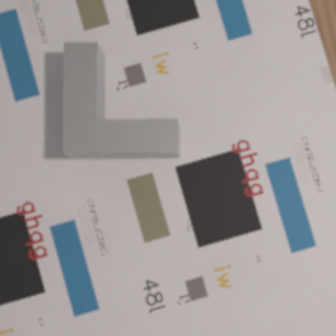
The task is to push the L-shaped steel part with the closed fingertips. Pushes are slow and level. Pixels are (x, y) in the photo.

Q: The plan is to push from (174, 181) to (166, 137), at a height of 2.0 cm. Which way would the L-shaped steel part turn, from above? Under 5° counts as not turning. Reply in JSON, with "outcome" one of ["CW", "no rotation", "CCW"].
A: {"outcome": "CCW"}
